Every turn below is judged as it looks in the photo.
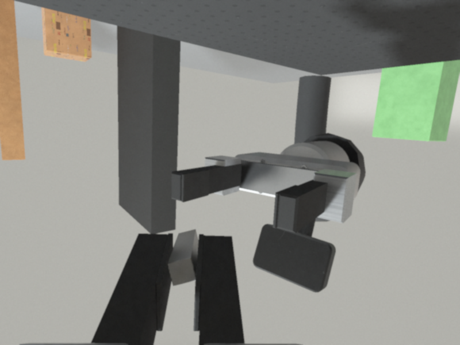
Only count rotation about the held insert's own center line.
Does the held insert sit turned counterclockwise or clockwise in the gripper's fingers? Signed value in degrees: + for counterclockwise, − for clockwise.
16

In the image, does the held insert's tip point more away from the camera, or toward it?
away
